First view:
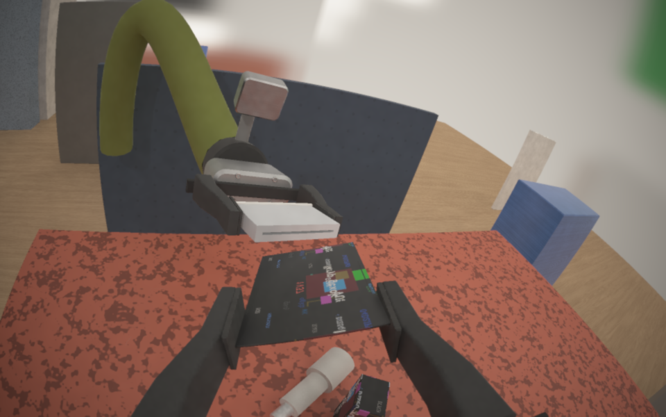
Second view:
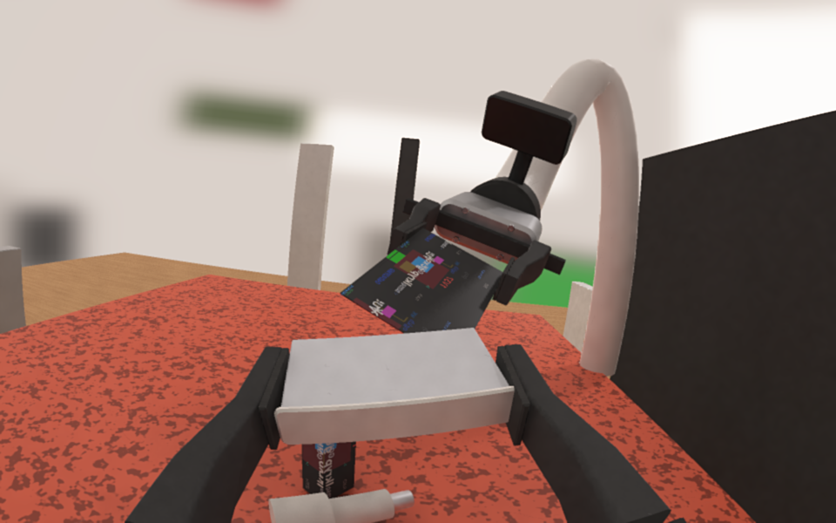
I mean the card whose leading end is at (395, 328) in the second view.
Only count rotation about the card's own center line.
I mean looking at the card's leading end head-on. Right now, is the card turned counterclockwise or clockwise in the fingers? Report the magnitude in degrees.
Clockwise, 8 deg

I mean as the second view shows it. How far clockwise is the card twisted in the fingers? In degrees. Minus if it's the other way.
8

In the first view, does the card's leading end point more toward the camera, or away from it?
Away

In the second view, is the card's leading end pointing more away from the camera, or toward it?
Toward
